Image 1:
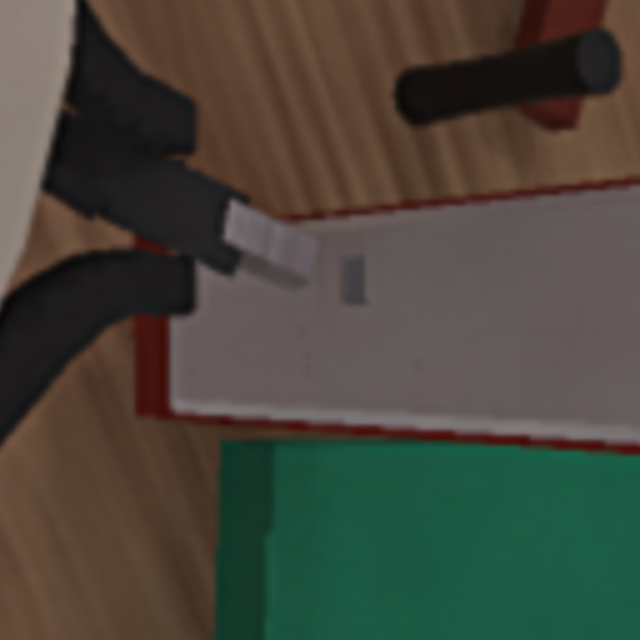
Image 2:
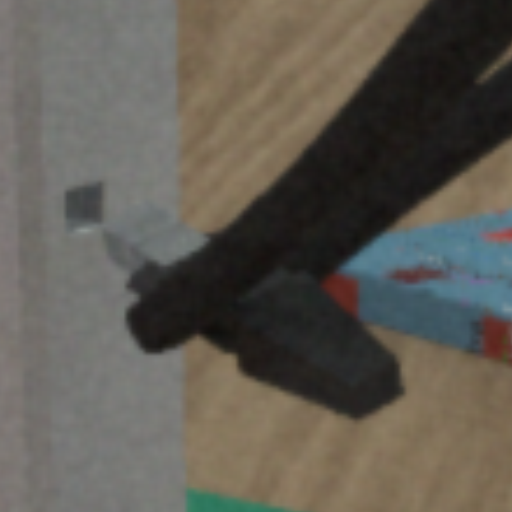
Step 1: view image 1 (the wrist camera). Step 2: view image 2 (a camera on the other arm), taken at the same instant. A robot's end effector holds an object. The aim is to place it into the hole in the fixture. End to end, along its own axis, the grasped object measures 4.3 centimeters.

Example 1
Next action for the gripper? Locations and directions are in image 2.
Tilt the object's back end 15° up in the image and 19° away from the camera, pivoting on its tip. Twist it 20° clockwise, as seen from its back end. Shift the object 1 mm up in the image and 1 mm away from the camera. Then push it straight in.
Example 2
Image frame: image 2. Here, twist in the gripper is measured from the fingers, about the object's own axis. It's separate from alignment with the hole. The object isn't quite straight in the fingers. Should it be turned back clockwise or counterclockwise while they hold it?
It should be turned back clockwise, 22 degrees.
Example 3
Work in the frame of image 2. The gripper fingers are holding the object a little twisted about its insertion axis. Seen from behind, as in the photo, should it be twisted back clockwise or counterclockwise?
Clockwise
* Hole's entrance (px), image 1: (353, 280)
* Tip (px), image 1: (306, 267)
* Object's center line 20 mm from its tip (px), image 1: (161, 199)
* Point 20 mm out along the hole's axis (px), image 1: (217, 277)
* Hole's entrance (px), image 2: (84, 208)
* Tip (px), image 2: (127, 229)
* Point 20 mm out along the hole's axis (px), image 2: (248, 230)
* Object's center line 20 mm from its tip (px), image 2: (236, 298)
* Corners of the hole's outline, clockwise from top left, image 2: (65, 192), (102, 181), (103, 223), (66, 235)
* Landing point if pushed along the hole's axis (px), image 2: (75, 221)
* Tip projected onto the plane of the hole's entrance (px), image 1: (348, 268)
